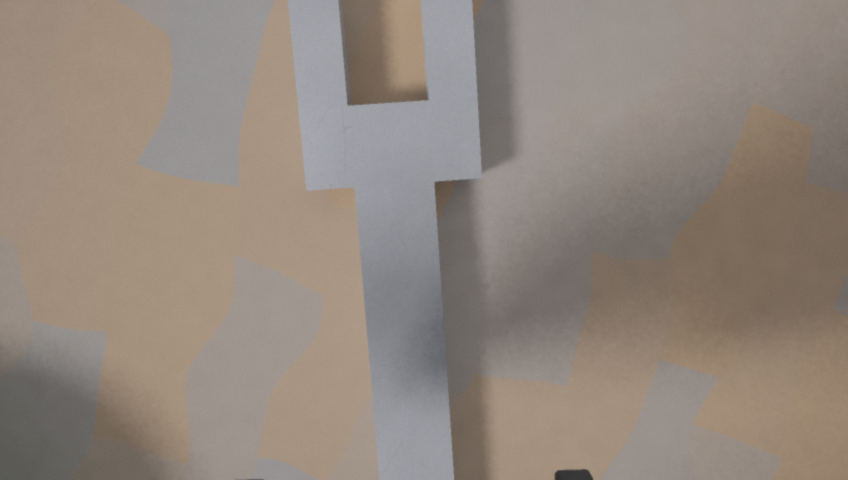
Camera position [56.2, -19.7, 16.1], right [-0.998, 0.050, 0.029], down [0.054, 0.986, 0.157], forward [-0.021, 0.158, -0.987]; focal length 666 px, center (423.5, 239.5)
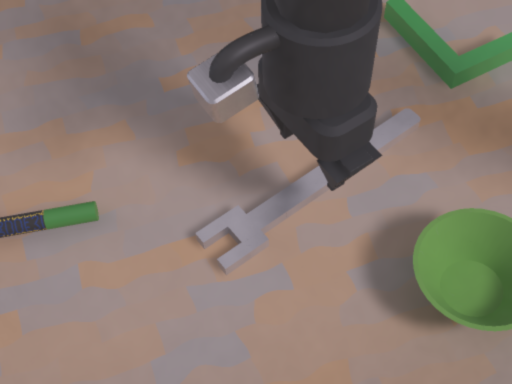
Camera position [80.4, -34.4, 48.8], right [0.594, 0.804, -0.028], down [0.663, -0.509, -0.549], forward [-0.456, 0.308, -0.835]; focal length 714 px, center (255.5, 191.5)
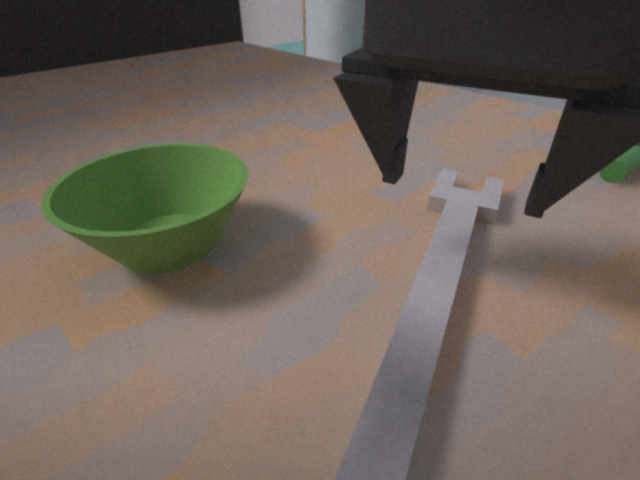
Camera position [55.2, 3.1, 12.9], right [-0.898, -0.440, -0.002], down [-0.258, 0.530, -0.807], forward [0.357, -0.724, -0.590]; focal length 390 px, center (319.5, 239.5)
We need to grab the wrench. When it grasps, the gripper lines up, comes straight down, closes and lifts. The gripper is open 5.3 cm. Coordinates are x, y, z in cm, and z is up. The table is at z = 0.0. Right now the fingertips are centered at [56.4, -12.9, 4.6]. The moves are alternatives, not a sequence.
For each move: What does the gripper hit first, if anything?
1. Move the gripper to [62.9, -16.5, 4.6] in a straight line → Nothing
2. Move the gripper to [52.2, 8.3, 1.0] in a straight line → The L-shaped piece
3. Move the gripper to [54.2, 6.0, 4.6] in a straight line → Nothing
